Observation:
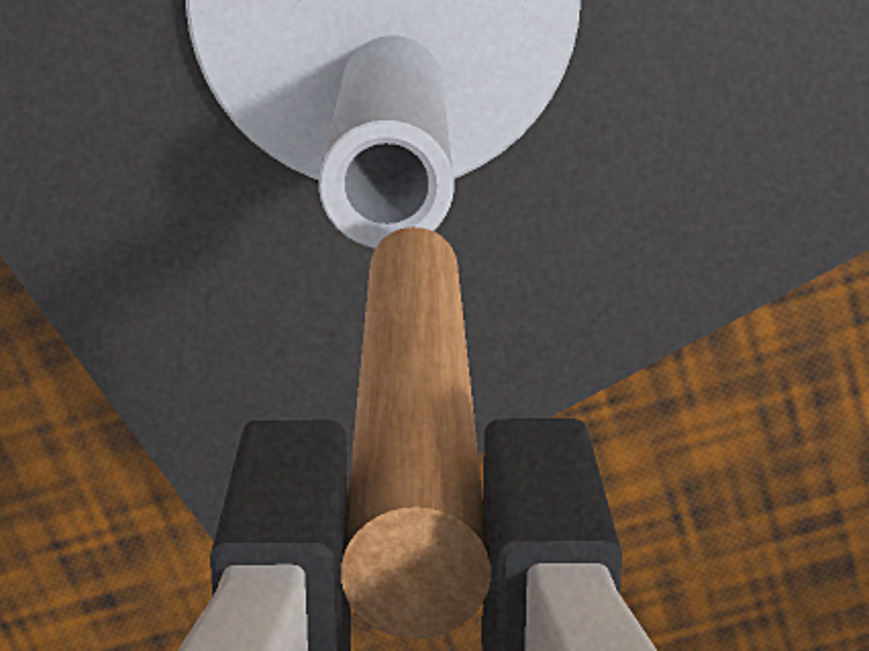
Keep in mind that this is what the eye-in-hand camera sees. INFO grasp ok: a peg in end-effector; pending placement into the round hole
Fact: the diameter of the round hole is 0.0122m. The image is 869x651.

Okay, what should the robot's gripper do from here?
Move the peg 4 mm to the left and 7 mm nearer to the camera. Then slide it straight in.
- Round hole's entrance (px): (386, 186)
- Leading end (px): (413, 268)
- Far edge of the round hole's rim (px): (385, 226)
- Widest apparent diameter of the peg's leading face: 88 px
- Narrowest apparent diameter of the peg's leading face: 82 px
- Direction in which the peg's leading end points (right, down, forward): [0.01, -0.27, 0.96]
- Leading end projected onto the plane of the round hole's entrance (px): (413, 236)
